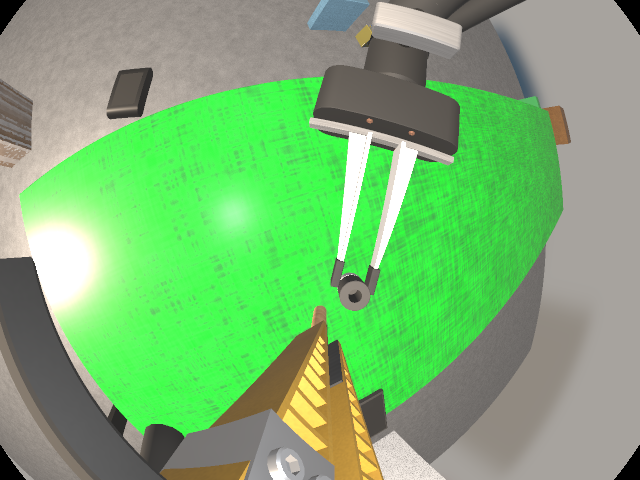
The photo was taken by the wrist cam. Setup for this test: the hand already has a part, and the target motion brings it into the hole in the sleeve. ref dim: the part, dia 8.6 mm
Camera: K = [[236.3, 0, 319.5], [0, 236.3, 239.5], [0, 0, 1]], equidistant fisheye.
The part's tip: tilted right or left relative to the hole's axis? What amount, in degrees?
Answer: 0.0°

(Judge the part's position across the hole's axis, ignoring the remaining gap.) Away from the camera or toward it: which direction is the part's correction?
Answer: Toward the camera.

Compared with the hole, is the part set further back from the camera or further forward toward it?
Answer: Further back
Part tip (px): (320,311)
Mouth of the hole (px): (355,296)
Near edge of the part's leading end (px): (318,305)
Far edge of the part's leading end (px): (321,317)
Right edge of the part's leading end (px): (326,310)
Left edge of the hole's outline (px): (348,297)
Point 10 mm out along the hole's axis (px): (356,299)
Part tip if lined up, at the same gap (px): (356,299)
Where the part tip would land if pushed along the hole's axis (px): (320,307)
